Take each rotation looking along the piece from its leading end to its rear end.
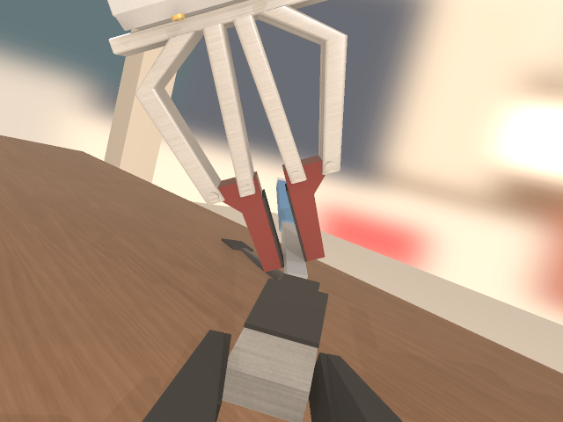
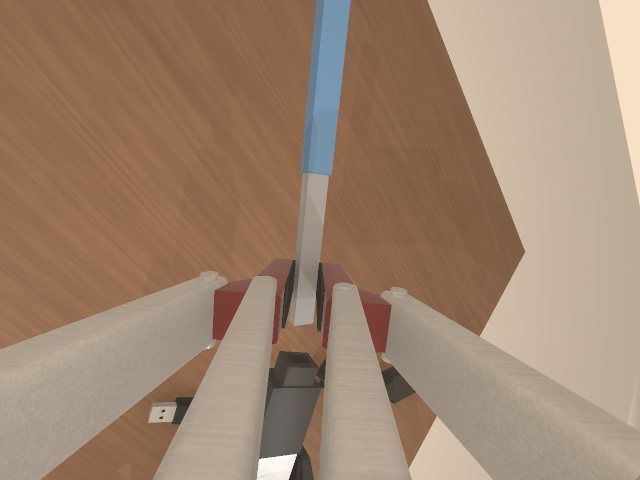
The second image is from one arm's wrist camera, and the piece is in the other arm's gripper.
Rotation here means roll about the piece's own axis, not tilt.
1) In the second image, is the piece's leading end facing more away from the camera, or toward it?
toward
